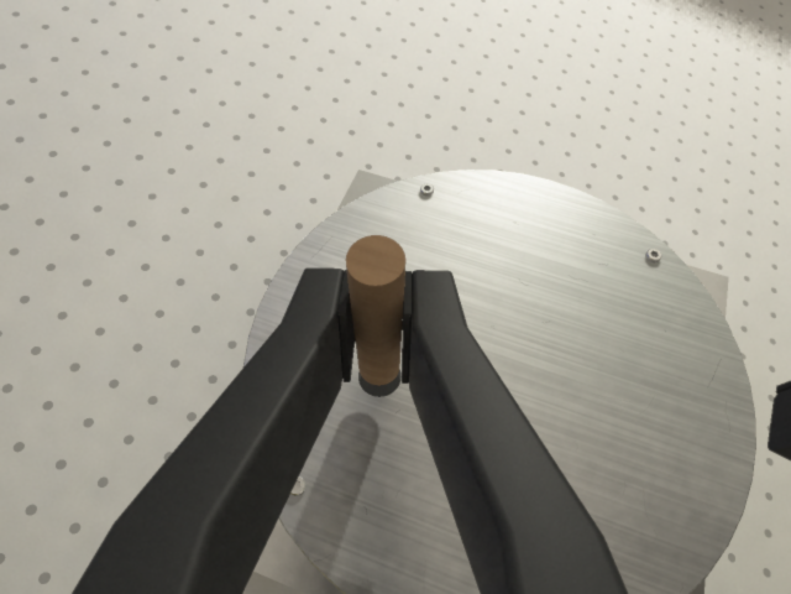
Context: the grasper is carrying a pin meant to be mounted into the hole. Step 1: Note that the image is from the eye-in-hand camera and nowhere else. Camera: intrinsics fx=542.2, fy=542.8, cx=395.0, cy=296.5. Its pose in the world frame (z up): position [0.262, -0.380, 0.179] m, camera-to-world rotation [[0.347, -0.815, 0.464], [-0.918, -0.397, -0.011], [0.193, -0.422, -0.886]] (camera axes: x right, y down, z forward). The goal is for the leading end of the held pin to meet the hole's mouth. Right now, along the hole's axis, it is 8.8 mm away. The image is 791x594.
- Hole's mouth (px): (379, 376)
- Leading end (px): (379, 365)
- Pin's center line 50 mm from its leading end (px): (375, 264)
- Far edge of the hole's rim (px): (378, 356)
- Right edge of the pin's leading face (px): (399, 364)
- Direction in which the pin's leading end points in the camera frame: [-0.01, 0.49, 0.87]
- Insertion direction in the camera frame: [-0.01, 0.49, 0.87]
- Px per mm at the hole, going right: 3.5
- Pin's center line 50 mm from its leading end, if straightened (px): (375, 263)
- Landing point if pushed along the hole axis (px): (379, 377)
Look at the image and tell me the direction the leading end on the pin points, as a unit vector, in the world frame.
[0.00, -0.19, -0.98]
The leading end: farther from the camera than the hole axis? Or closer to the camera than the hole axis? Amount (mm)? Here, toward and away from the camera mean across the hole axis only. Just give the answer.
Closer, 0.4 mm
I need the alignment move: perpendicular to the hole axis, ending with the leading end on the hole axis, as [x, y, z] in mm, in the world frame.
[0.3, 0.1, 0.0]
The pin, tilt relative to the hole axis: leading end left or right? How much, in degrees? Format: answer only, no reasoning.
0 degrees
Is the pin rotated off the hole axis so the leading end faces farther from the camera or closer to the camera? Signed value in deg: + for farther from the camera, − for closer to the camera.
0
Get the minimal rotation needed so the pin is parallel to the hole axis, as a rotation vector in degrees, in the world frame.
[0, 0, 0]
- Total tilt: 0 degrees
